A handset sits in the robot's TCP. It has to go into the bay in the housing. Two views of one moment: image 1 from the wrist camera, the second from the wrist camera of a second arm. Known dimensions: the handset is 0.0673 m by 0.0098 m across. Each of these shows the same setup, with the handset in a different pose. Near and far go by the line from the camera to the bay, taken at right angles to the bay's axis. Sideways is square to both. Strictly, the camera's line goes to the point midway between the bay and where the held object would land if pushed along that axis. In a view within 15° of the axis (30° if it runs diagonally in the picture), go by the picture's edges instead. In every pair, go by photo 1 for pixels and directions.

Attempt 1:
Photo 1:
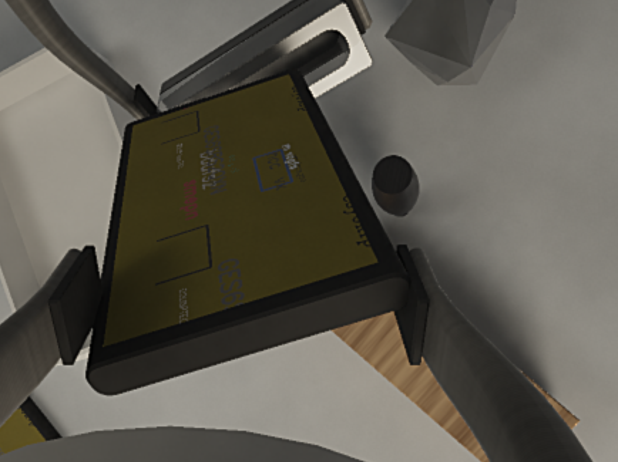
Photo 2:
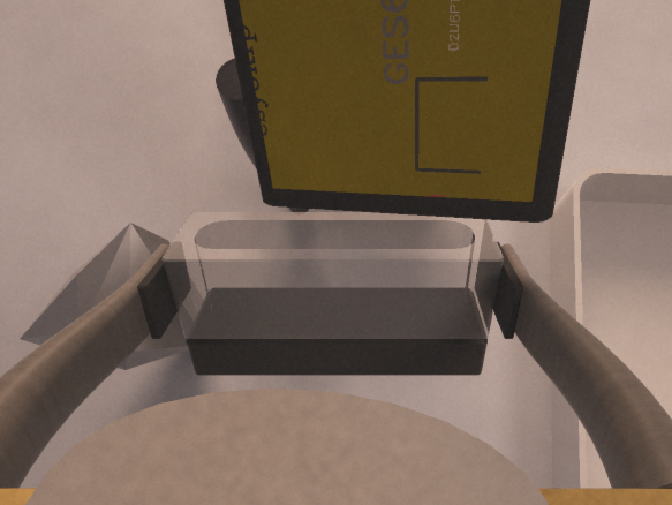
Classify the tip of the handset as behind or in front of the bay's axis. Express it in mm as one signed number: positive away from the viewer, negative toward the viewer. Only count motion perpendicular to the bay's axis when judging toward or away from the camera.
0.0
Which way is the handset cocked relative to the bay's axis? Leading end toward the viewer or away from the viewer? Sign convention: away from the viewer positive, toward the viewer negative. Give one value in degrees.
1
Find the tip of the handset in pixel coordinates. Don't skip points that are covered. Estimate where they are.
(214, 108)
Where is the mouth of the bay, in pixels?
(261, 92)

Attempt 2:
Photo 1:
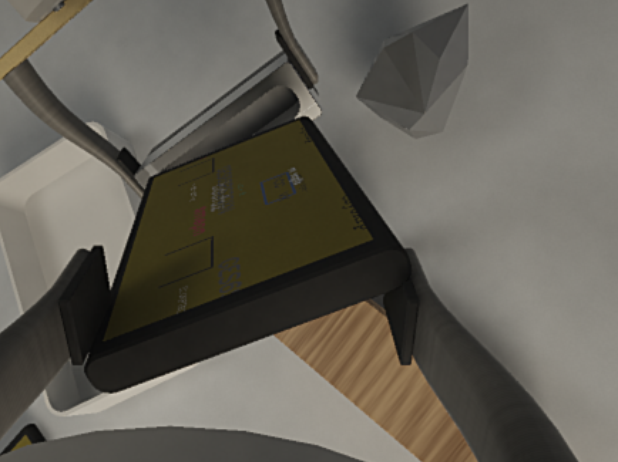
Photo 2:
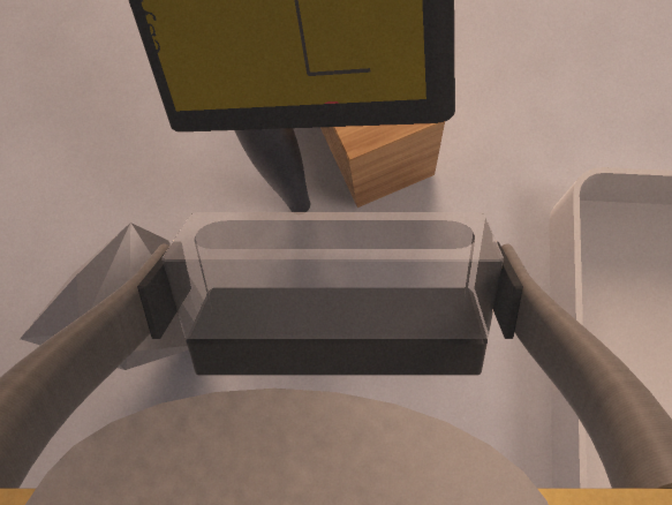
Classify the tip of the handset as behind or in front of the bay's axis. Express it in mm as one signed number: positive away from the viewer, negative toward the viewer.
-4.8
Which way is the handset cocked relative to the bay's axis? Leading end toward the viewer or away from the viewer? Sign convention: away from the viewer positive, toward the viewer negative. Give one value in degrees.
4
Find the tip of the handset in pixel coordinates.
(230, 157)
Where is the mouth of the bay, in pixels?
(225, 145)

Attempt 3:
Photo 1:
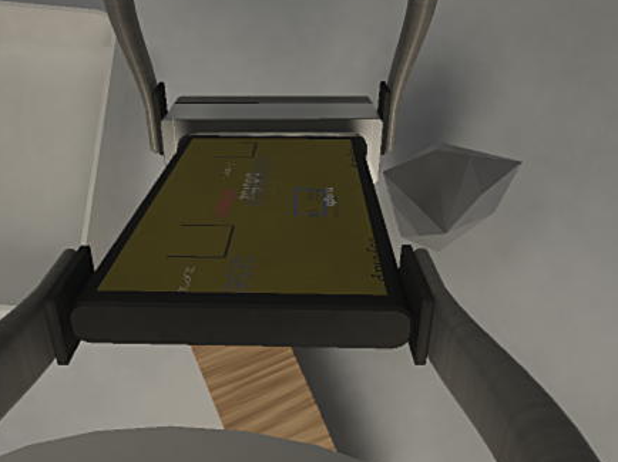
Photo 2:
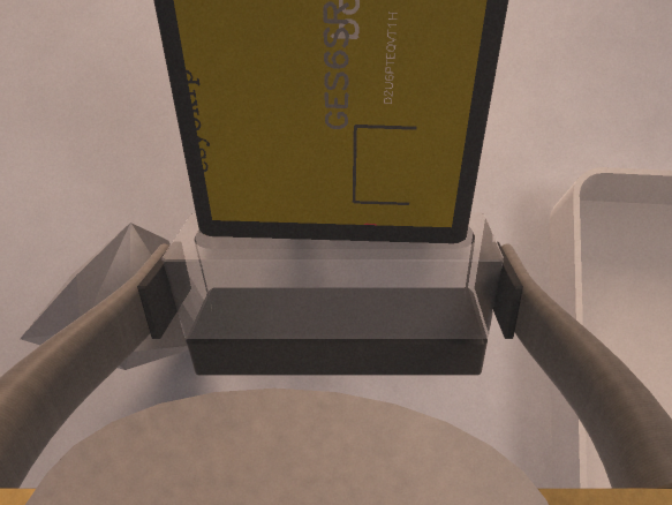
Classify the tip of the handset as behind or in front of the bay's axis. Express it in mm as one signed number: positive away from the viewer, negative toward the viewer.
-2.2
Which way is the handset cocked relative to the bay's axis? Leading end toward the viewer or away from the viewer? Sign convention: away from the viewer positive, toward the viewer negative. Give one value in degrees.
1
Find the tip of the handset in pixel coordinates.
(272, 148)
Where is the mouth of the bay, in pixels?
(272, 152)

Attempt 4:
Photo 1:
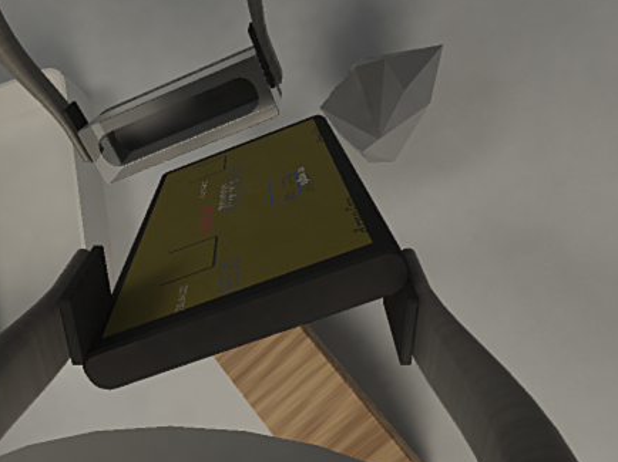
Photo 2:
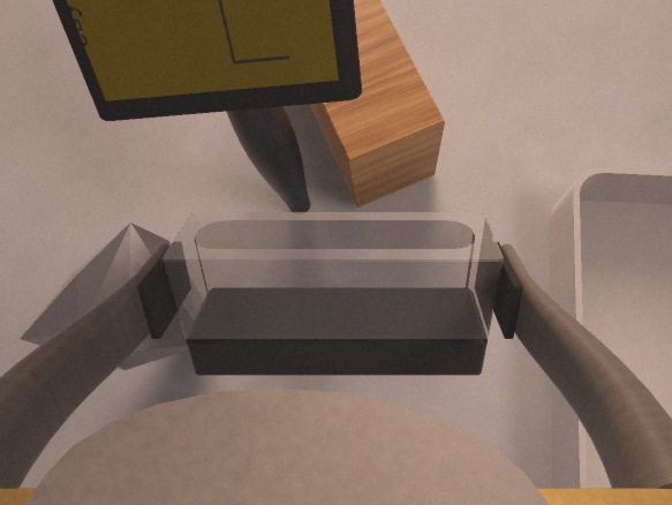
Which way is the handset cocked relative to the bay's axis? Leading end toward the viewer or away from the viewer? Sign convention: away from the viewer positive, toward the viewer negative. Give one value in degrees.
4
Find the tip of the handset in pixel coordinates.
(244, 155)
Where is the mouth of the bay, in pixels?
(176, 123)

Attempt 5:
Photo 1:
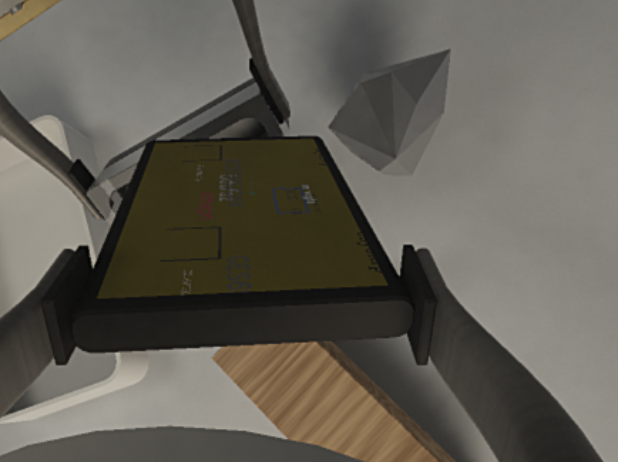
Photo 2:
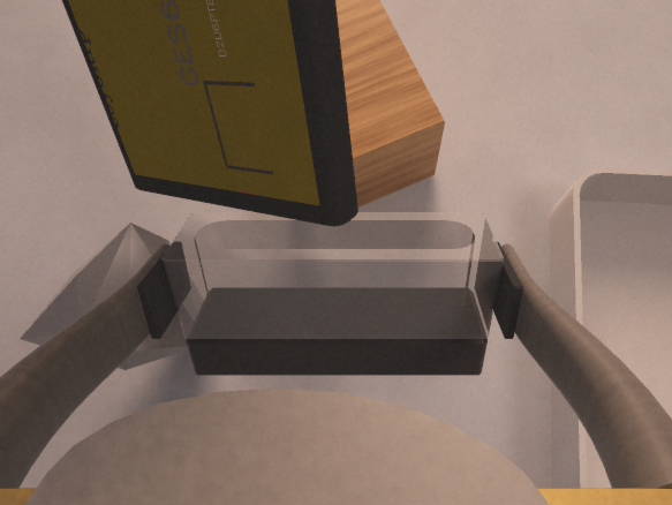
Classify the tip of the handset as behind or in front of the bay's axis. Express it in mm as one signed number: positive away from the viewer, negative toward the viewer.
-18.1
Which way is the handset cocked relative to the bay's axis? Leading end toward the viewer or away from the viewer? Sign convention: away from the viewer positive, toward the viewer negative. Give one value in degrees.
4
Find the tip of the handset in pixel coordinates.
(235, 150)
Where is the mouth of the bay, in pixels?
(186, 172)

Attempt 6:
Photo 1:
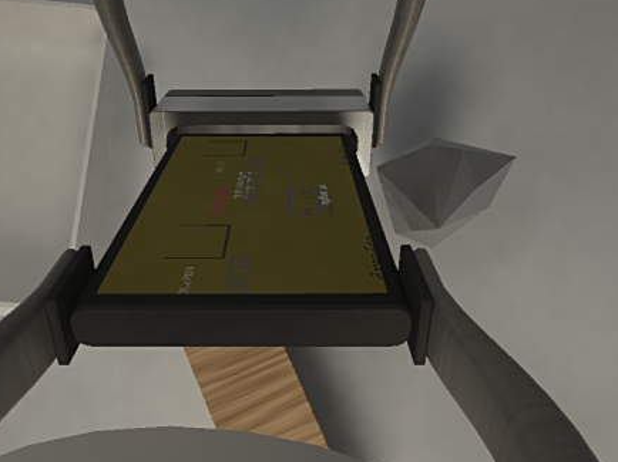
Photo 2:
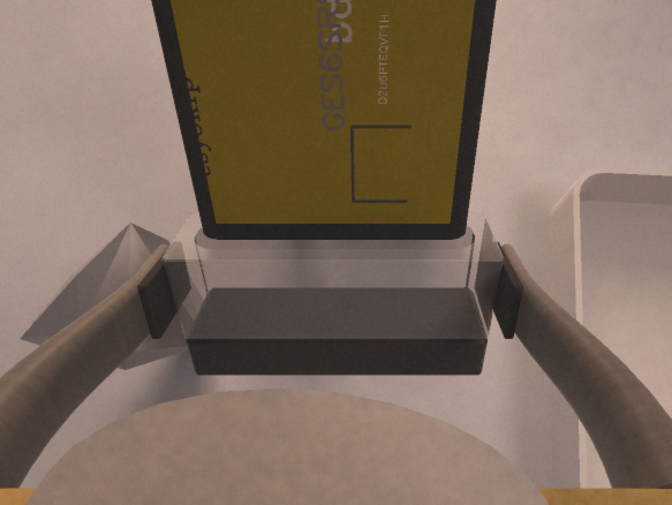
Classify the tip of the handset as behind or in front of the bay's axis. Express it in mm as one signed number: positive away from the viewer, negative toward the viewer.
0.0
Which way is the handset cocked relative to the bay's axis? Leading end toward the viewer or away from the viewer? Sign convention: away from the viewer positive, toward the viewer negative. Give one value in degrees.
0
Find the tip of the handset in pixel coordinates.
(261, 145)
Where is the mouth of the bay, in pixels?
(262, 145)
